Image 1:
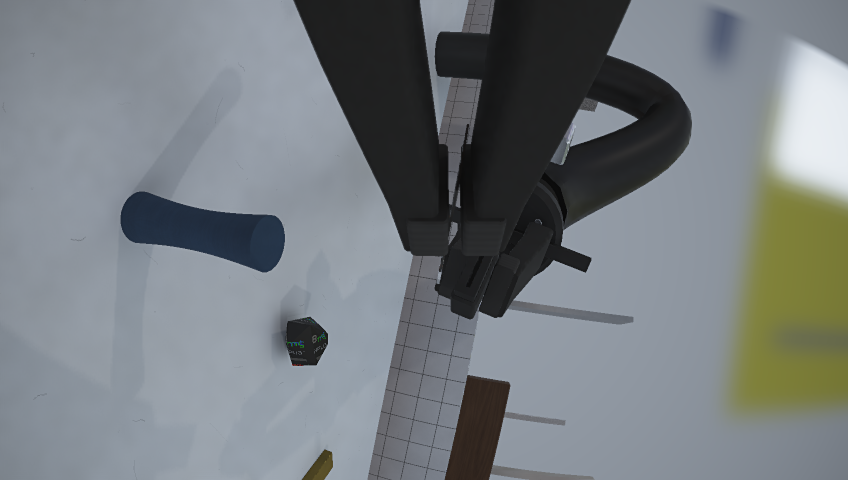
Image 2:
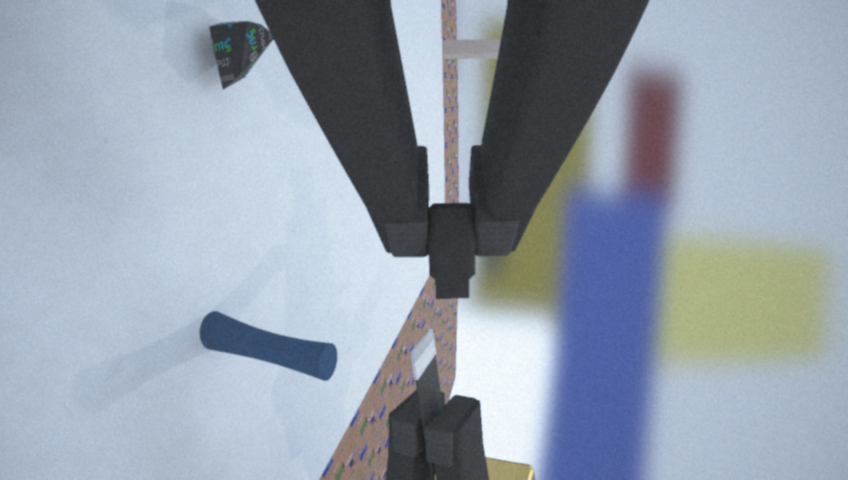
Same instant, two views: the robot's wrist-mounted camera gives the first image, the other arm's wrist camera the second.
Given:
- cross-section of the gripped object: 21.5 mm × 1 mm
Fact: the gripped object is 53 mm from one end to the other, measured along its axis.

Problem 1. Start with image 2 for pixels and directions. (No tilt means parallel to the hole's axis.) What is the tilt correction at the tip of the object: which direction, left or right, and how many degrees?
Right, 6°
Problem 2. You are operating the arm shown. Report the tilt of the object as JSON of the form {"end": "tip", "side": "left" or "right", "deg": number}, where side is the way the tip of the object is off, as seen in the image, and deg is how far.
{"end": "tip", "side": "left", "deg": 6}
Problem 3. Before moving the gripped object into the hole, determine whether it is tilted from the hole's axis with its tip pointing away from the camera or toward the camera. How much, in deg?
0 deg
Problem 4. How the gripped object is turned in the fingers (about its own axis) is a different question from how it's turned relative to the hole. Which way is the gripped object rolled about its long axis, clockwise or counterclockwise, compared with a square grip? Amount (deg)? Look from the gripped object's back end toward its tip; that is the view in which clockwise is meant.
clockwise, 9 deg
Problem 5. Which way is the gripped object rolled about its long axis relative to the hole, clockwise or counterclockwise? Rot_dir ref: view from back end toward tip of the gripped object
counterclockwise
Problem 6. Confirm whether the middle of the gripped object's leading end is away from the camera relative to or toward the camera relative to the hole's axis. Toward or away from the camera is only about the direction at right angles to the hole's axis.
away
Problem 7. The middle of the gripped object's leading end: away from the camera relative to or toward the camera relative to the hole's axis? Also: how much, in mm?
away, 13.7 mm
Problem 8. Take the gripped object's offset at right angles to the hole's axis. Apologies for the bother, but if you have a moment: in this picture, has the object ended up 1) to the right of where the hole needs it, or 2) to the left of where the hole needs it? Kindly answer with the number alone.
2
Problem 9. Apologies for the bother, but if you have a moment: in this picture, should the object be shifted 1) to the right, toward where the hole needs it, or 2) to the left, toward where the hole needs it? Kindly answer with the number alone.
1
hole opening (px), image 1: (477, 264)
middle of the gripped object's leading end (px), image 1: (442, 256)
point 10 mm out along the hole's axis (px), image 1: (479, 252)
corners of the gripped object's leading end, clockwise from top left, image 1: (446, 230), (448, 230), (439, 284), (436, 283)
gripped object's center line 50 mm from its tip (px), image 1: (461, 163)
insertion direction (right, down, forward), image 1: [0.04, 0.52, 0.85]
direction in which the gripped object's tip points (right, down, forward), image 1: [-0.05, 0.48, 0.87]
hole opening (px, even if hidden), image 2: (451, 285)
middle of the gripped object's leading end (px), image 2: (422, 339)
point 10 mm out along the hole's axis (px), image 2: (451, 318)
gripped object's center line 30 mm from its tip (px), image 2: (433, 412)
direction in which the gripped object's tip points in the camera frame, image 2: [-0.13, -0.99, -0.09]
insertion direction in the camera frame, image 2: [-0.02, -0.99, -0.10]
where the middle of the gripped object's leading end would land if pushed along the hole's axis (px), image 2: (420, 276)
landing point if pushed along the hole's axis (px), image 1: (443, 282)
